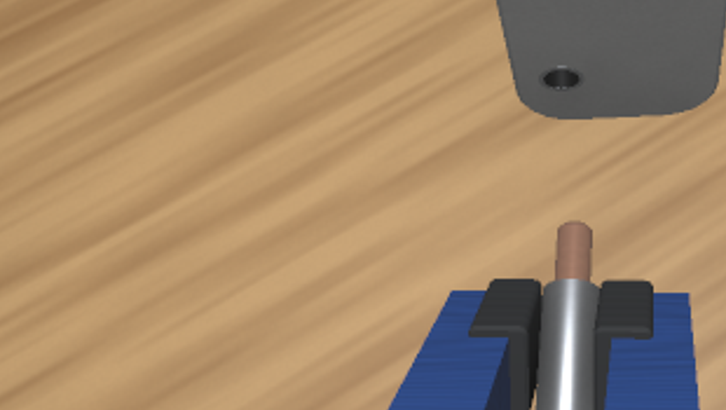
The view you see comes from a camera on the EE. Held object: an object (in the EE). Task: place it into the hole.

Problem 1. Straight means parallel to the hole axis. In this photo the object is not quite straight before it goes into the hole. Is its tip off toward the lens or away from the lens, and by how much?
Away from the lens, 5°
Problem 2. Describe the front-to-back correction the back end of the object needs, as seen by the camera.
Leaning away from the camera
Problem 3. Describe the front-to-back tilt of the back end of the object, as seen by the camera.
Leaning toward the camera
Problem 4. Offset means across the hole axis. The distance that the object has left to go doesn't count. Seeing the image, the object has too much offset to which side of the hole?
The right
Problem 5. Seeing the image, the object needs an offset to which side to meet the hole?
The left
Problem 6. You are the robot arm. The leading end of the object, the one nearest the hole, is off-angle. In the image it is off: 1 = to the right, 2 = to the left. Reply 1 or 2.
1
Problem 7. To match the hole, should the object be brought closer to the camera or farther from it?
Farther
